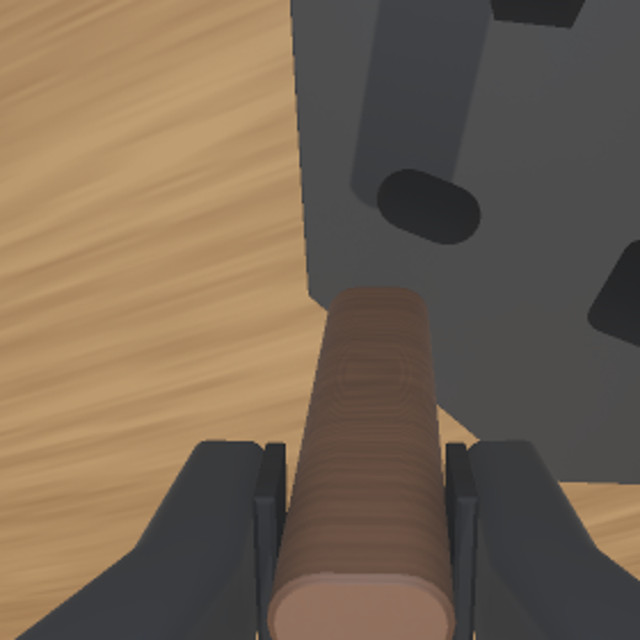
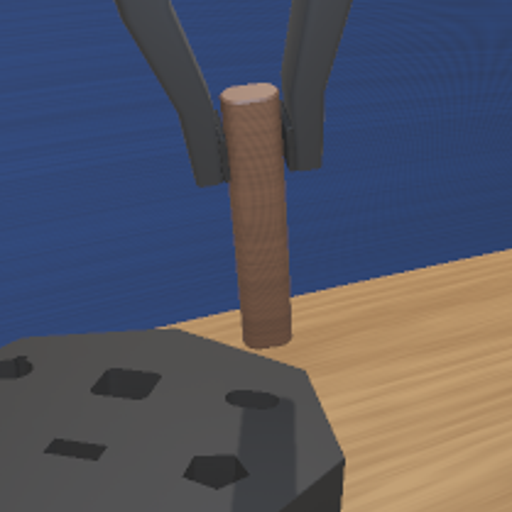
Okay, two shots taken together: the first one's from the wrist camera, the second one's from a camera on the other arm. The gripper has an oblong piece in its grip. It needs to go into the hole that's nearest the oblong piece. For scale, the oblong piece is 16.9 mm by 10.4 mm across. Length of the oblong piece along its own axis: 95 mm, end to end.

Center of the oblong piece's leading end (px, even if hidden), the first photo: [378, 315]
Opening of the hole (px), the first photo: [428, 207]
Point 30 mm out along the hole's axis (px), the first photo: [411, 302]
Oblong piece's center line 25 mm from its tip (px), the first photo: [375, 365]
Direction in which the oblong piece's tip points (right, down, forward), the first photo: [0.03, -0.20, 0.98]
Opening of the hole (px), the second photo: [252, 399]
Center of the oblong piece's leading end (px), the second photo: [267, 339]
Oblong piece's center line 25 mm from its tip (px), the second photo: [264, 282]
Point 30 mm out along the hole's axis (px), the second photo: [253, 317]
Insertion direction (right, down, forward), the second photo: [0.04, 0.87, 0.48]
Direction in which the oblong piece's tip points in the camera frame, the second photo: [0.14, 0.68, 0.72]
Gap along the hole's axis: 16.4 mm
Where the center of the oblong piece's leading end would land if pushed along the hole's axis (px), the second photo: [266, 381]
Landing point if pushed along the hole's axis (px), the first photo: [389, 264]

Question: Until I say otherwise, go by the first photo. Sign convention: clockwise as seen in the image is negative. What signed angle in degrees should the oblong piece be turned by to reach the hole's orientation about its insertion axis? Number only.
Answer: -22

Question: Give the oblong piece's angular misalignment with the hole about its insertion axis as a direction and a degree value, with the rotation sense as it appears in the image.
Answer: anticlockwise 22 deg

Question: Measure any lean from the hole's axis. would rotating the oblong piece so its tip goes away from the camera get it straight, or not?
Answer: no

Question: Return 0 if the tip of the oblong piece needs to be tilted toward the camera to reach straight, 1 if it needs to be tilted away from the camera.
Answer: 0

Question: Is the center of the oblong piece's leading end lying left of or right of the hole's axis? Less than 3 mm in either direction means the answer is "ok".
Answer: Left

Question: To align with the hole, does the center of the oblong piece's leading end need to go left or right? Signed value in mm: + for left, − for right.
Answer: -4.7

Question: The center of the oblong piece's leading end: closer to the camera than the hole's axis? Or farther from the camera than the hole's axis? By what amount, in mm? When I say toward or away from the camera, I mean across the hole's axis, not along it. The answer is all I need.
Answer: 13.2 mm farther

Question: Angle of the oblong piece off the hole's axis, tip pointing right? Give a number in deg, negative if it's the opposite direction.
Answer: -3

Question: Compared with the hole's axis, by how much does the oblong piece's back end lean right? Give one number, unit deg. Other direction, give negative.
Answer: 3

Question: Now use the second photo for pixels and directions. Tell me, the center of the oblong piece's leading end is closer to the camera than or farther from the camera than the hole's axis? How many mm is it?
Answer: 13.1 mm farther

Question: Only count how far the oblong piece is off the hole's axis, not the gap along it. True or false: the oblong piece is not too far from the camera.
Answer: False
